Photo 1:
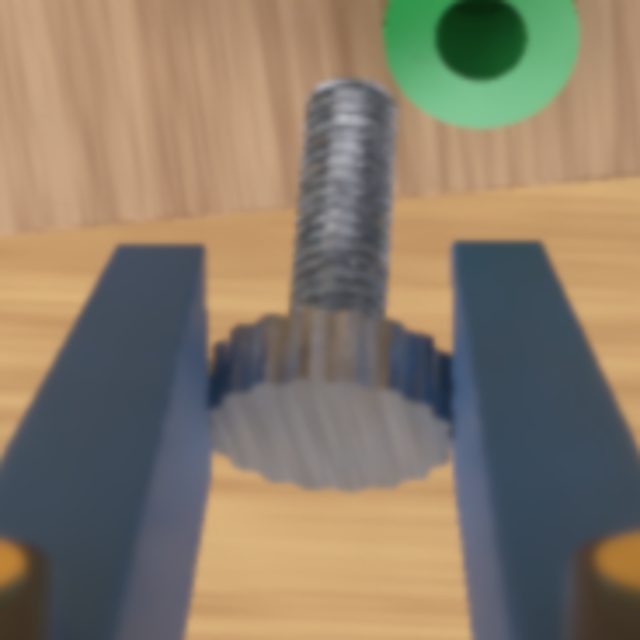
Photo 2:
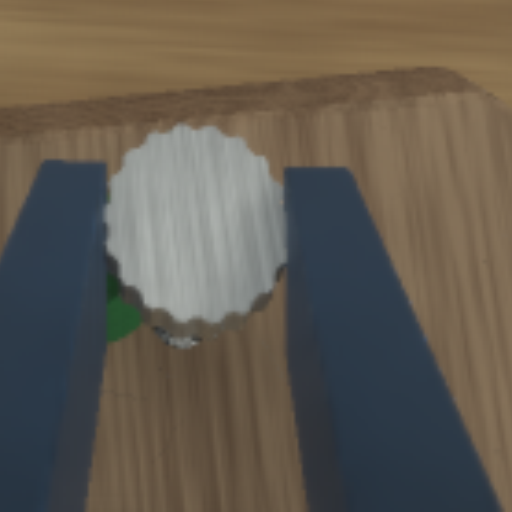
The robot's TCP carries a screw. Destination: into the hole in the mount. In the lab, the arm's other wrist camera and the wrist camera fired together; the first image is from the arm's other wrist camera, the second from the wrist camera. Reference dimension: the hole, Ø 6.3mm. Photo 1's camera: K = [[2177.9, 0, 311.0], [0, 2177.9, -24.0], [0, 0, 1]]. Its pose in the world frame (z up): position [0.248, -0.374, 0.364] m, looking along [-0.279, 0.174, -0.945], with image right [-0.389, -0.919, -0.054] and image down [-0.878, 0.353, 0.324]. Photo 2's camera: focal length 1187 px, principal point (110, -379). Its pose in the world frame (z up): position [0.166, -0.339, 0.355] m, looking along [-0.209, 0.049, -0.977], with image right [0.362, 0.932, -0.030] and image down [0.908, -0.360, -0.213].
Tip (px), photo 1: (352, 101)
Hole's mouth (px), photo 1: (481, 38)
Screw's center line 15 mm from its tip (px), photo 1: (337, 313)
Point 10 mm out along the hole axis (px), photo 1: (484, 93)
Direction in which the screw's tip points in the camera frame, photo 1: [0.07, -0.79, 0.61]
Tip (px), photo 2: (180, 312)
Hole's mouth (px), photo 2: (93, 271)
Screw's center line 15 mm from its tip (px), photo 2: (190, 254)
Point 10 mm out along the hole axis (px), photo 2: (89, 306)
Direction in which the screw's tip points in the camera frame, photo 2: [-0.01, 0.72, 0.70]
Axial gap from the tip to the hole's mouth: 11.2 mm
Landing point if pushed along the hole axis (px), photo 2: (177, 272)
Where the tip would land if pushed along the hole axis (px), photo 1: (358, 38)
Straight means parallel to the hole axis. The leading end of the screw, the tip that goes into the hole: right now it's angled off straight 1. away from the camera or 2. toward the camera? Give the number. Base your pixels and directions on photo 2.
1
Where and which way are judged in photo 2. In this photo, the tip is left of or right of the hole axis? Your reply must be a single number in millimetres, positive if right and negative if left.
8.2
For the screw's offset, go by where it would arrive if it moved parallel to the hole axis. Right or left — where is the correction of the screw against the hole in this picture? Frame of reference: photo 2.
Left
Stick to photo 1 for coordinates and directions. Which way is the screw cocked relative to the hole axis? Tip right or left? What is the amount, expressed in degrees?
1° right
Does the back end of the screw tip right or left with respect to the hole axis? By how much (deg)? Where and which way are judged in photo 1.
1° left
